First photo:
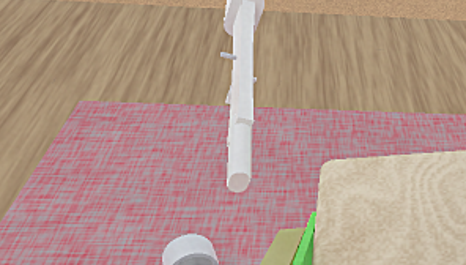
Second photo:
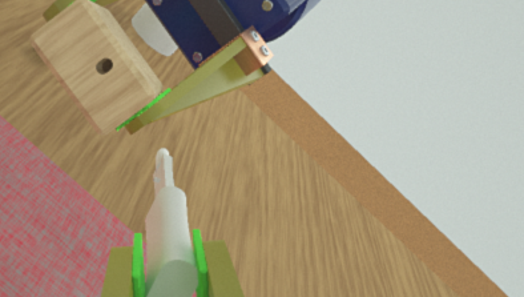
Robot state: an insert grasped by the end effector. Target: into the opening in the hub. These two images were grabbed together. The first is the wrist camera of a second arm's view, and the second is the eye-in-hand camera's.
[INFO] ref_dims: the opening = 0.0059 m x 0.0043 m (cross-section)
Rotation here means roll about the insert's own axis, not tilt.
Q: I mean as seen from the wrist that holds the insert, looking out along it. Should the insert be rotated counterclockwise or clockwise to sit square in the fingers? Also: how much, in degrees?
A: Counterclockwise, 29°
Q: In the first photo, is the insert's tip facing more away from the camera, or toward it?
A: Toward
